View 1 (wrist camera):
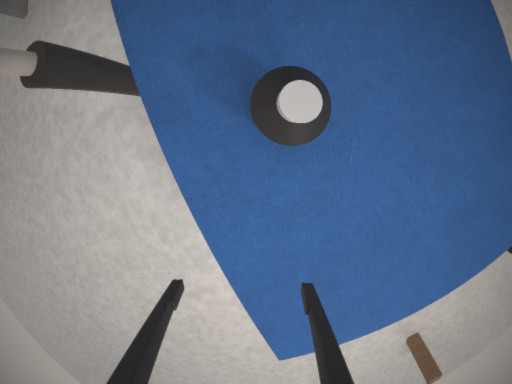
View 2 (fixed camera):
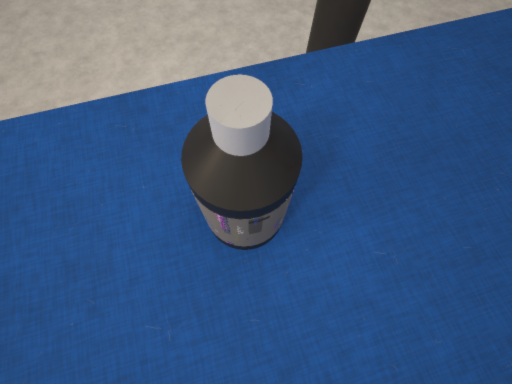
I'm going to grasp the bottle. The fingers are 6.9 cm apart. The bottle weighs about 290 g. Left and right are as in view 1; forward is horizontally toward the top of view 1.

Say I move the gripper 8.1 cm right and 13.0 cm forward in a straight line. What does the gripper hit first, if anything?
Nothing
